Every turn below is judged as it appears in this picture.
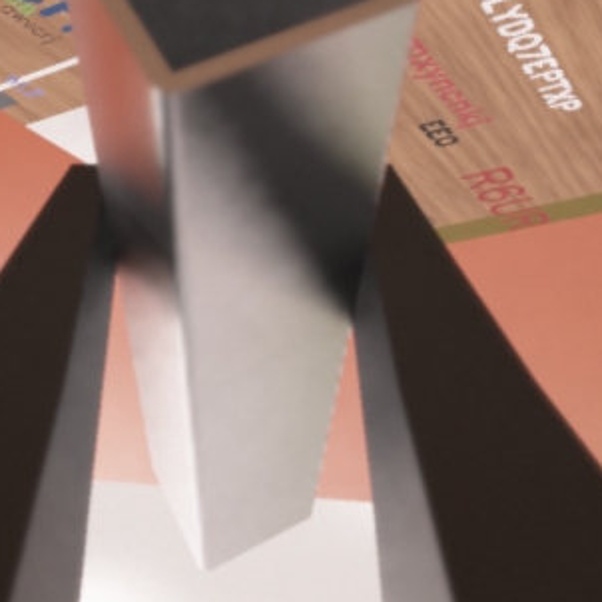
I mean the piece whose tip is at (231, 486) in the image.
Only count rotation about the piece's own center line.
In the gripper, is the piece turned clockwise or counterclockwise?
Counterclockwise
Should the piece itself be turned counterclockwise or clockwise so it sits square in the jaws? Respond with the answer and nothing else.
Clockwise
